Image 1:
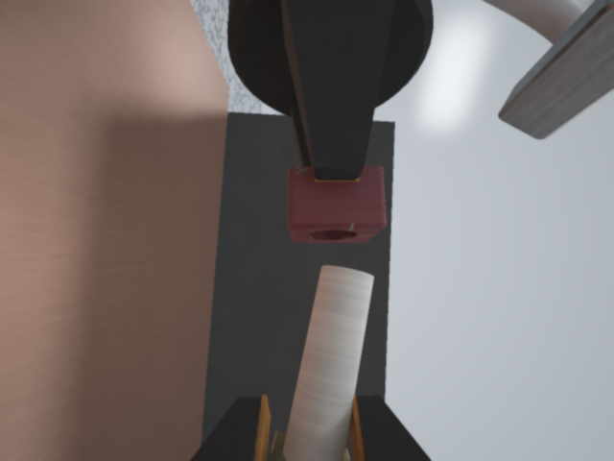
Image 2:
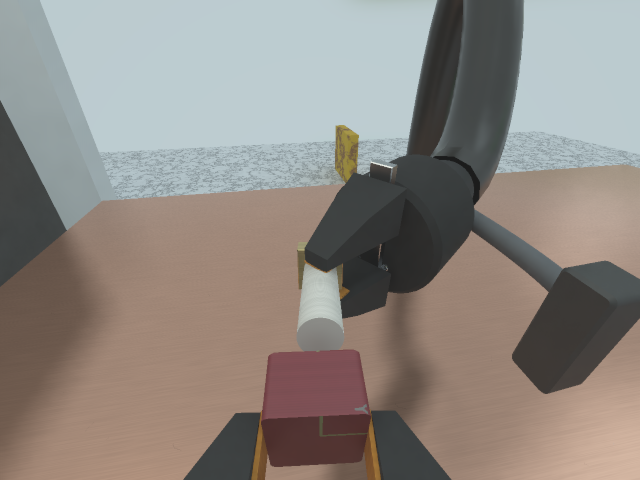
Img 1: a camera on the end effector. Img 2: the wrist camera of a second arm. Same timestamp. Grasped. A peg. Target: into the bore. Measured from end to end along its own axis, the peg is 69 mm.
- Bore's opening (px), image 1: (331, 235)
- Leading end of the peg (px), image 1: (347, 272)
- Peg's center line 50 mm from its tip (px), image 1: (317, 430)
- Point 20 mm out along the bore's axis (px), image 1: (333, 291)
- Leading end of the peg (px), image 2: (320, 337)
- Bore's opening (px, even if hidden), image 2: (319, 378)
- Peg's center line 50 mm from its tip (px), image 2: (320, 276)
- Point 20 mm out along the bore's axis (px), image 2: (316, 332)
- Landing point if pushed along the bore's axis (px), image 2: (322, 369)
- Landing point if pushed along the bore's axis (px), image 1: (345, 234)
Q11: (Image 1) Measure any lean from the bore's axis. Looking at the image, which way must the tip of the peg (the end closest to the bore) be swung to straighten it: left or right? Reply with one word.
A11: left
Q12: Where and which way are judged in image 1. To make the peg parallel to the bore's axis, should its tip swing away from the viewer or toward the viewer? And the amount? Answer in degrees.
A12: Toward, 4°
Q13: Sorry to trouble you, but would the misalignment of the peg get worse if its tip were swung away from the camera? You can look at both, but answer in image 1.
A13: Yes
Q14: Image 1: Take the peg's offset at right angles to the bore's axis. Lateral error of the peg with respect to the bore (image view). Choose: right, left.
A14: Right
